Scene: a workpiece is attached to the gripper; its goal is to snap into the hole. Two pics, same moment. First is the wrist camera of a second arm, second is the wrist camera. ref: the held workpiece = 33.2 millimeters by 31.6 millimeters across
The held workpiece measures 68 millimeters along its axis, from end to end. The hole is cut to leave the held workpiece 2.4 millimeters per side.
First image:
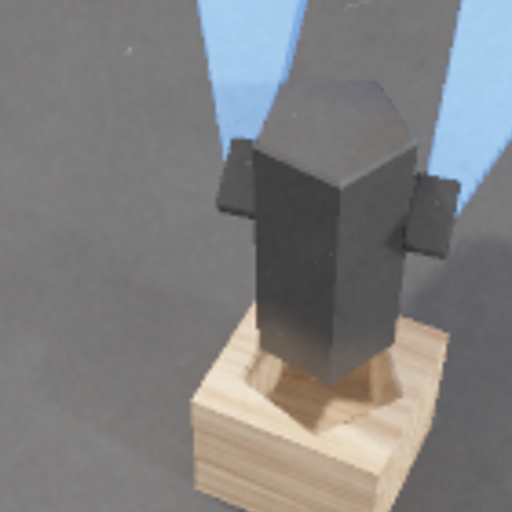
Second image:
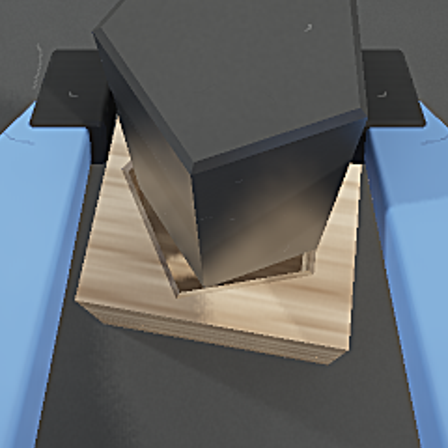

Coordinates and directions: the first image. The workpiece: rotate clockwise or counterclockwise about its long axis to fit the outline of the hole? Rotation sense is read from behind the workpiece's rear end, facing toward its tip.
clockwise

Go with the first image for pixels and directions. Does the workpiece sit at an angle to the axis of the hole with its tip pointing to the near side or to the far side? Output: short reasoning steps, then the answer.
If it were straight, the workpiece would be seen about 40° from end-on
It's seen about 38° from end-on
Its rear end leans 40 - 38 = 2° to the near side, so its tip points to the far side
Final answer: far side

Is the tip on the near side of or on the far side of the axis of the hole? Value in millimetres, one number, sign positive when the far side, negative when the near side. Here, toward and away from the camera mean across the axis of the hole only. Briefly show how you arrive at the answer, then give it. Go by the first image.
The first image: tip at x=324, y=330, hole at x=323, y=366
The second image: tip at x=235, y=188, hole at x=230, y=187
Let g be the gap along the axis, d the offset away from the first image's camera, and s the offset to the right in the first image
s ≈ -0.5 mm
In the first image it looks 8.8 mm out along the axis: 0.62 g + 0.79 d = 8.8
In the second image it looks -0.3 mm out along the axis: 0.22 g - 0.96 d - 0.17 s = -0.3
Solving: g = 10.6 mm, d = 2.8 mm
Final answer: 2.8

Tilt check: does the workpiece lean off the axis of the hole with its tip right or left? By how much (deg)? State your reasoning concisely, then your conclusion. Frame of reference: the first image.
Tip at x=324, y=330
50 mm back along its center line: x=331, y=185
If it were straight, that would be at x=335, y=180
The difference has a component of 3.4 px left
At about 4.7 px/mm, that's 3.4 / 4.7 = 0.7 mm
Its rear end leans asin(0.7 / 50) = 1° that way, so its tip points right
Final answer: right, 1°

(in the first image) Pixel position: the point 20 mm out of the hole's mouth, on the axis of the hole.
x=327, y=314

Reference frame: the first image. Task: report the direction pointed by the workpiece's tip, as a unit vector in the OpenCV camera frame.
[0.06, 0.60, 0.80]

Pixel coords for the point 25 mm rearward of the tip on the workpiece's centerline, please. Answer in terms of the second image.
x=236, y=144

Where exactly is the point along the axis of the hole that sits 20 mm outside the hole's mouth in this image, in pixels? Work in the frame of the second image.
x=229, y=159

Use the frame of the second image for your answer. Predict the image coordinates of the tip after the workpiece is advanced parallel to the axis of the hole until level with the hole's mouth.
x=235, y=202

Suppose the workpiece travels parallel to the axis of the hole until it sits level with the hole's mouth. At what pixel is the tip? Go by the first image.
x=322, y=357

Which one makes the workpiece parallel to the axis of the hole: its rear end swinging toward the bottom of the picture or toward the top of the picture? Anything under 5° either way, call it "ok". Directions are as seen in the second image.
ok

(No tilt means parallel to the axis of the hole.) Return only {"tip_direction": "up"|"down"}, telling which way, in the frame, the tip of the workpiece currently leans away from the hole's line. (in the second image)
{"tip_direction": "down"}
